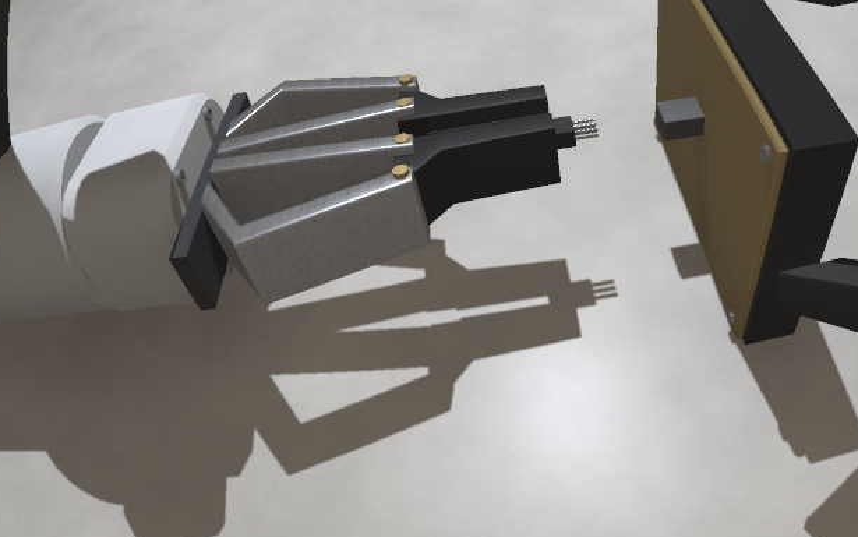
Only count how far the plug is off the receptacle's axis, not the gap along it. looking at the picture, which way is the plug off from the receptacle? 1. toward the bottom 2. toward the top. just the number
2

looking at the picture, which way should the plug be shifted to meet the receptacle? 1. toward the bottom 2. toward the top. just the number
1

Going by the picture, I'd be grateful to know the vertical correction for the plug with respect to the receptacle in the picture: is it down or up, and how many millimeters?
Down, 1.3 mm

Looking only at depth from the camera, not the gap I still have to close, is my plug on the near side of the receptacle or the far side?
It's on the near side.

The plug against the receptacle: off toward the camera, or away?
toward the camera

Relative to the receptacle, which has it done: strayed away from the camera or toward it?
toward
